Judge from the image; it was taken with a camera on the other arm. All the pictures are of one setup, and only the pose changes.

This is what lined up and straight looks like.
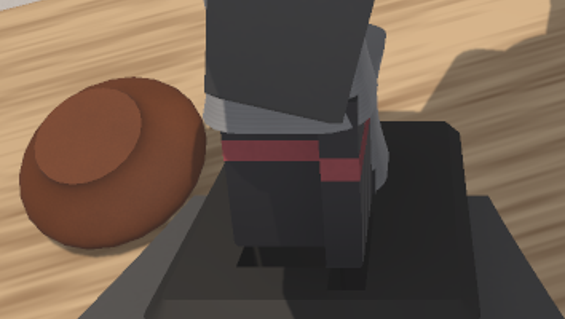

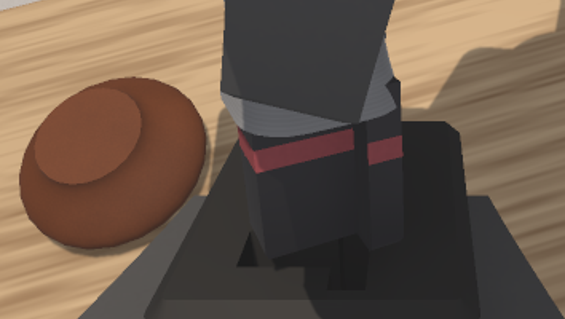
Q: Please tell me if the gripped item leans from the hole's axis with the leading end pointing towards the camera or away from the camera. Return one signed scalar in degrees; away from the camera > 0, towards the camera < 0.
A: 0
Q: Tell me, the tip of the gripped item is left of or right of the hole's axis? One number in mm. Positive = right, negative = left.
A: 1.9
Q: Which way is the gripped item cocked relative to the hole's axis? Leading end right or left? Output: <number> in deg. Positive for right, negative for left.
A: 1
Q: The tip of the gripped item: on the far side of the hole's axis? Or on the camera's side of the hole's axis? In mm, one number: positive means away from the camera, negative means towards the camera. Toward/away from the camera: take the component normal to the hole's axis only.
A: 0.1
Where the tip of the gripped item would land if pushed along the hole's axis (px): (321, 245)
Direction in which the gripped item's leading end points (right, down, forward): [0.01, 0.92, 0.39]

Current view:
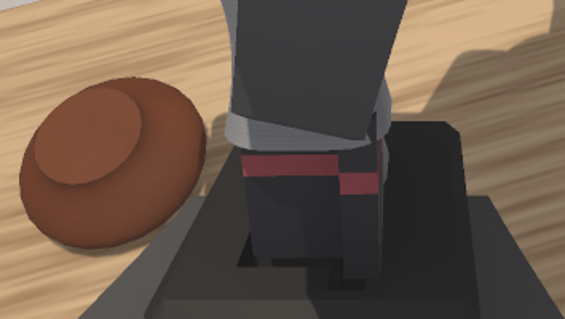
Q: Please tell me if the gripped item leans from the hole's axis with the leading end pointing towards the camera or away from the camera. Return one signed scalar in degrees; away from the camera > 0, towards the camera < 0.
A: 0
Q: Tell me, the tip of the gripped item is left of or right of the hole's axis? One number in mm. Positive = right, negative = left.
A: 1.9
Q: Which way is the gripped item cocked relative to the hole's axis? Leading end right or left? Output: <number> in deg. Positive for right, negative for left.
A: 0
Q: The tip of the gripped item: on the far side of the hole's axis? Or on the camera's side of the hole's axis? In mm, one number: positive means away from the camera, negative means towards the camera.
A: 1.0
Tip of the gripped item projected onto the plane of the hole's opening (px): (321, 241)
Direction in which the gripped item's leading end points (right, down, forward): [0.00, 0.92, 0.39]

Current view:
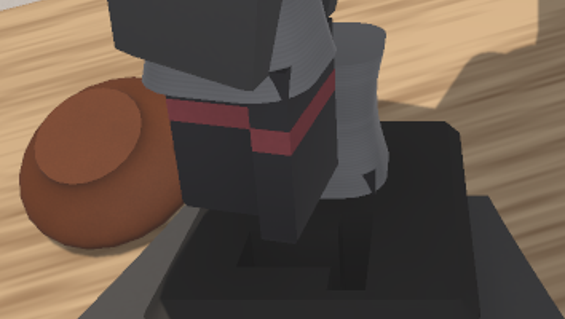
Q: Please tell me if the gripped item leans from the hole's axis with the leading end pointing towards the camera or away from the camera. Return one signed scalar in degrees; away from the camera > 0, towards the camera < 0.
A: 3
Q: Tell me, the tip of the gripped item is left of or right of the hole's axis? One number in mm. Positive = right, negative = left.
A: -5.5
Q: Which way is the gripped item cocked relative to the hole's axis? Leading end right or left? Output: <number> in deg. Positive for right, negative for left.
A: 0
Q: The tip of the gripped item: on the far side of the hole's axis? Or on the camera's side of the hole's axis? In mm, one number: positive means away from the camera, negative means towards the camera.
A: 1.3
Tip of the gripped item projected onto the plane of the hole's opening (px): (263, 247)
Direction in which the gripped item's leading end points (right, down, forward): [-0.02, 0.90, 0.44]

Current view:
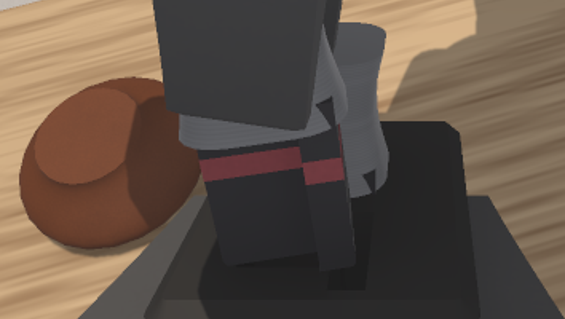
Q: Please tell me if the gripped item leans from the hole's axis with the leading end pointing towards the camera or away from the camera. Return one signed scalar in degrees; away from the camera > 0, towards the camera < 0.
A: -2
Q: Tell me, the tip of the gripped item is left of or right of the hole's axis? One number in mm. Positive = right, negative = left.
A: -1.9
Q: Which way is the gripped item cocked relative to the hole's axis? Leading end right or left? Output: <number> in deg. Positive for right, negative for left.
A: 5
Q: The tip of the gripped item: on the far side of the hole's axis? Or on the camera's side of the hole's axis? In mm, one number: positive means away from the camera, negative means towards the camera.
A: 0.4
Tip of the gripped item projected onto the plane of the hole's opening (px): (292, 247)
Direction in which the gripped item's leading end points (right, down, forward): [0.09, 0.92, 0.37]

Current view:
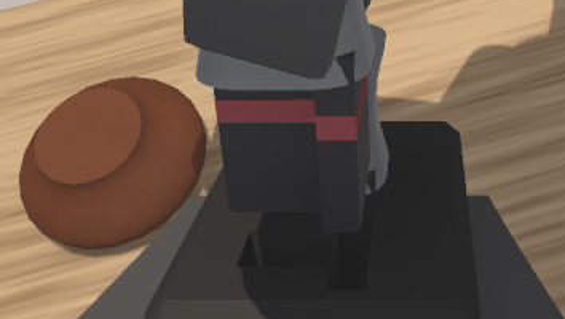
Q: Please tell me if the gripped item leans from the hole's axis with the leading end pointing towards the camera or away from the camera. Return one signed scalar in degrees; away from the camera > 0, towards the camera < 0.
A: 0
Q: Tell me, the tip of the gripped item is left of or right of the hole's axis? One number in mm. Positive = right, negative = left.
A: -0.1
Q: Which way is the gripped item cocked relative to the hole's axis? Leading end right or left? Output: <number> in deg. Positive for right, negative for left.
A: 0
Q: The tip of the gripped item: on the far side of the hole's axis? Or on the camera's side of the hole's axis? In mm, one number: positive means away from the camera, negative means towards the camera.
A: 0.0
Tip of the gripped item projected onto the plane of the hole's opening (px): (305, 248)
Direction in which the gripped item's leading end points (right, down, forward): [0.00, 0.92, 0.39]
